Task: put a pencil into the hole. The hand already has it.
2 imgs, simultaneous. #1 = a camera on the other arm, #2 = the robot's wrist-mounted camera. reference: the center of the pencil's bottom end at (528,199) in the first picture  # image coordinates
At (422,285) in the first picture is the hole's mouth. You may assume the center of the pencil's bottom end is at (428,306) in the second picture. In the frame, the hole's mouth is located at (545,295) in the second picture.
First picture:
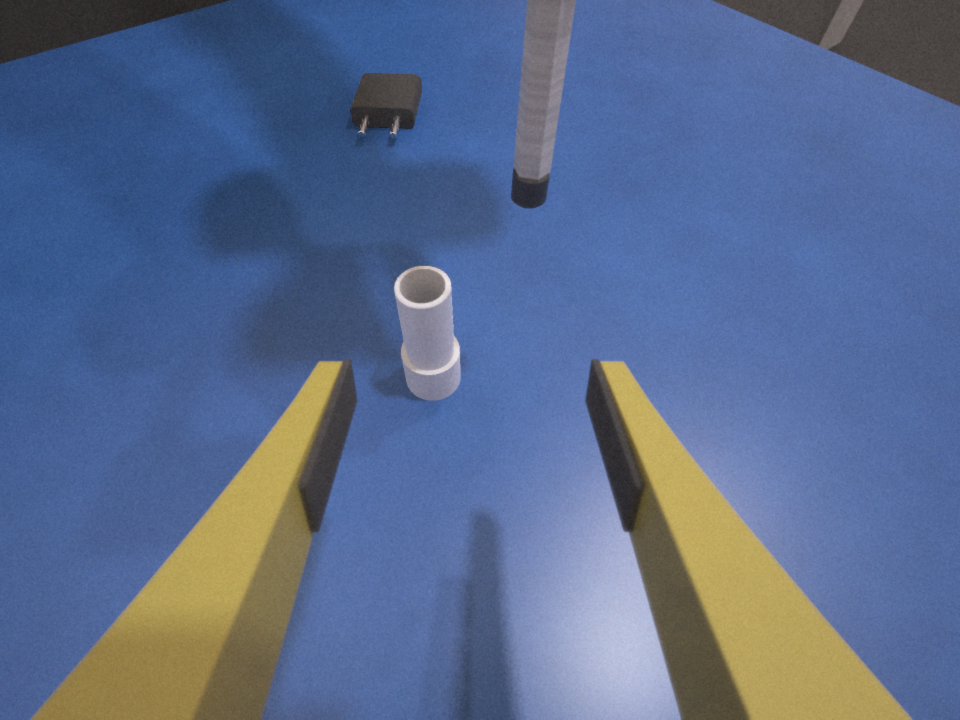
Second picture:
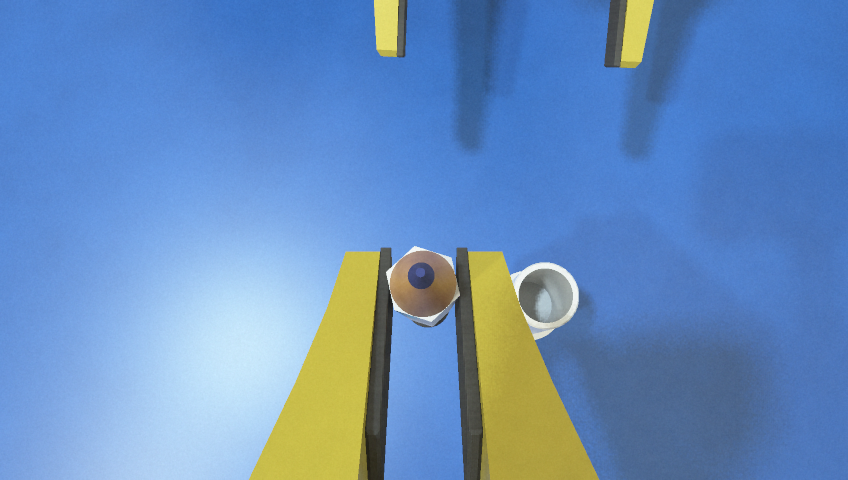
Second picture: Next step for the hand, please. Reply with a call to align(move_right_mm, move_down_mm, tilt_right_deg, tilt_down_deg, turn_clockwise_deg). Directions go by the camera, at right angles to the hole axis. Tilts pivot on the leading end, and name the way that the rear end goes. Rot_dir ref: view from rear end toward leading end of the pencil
align(33.3, -5.2, 1, -2, 0)
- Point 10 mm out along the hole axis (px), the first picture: (419,264)
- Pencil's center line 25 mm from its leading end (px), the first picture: (537,117)
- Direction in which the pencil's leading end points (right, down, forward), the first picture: [-0.01, 0.60, 0.80]
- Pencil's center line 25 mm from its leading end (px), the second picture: (427,301)
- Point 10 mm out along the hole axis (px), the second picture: (551,292)
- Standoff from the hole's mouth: 30 mm
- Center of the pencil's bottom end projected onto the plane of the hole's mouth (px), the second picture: (427,313)
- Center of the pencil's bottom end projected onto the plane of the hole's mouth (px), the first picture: (520,270)
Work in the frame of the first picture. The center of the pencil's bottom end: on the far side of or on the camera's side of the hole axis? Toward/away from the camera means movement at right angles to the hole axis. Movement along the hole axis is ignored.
Far side
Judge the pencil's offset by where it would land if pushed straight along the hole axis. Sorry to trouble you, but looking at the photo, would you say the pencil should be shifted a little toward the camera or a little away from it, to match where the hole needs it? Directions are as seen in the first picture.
toward
